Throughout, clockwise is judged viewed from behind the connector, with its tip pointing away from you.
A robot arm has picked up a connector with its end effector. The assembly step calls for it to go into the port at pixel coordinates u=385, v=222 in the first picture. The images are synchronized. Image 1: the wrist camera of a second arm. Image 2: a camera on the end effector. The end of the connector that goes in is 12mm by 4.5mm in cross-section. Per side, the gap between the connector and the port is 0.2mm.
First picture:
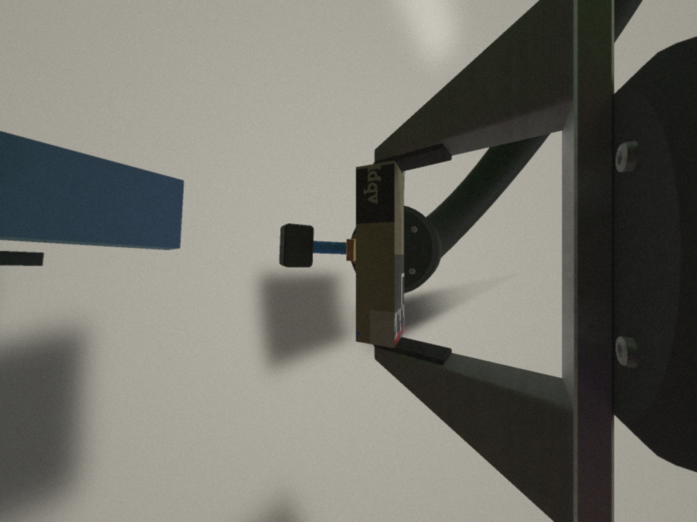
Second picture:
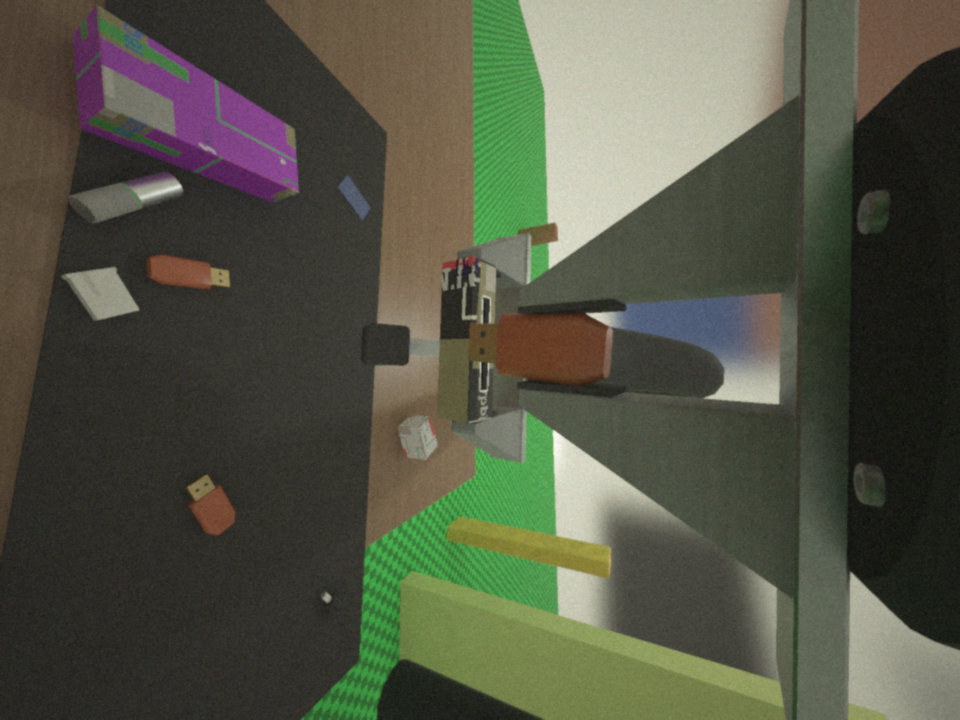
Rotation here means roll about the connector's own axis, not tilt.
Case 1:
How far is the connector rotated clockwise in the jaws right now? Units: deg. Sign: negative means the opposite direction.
0

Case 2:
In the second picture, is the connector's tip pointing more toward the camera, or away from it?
away
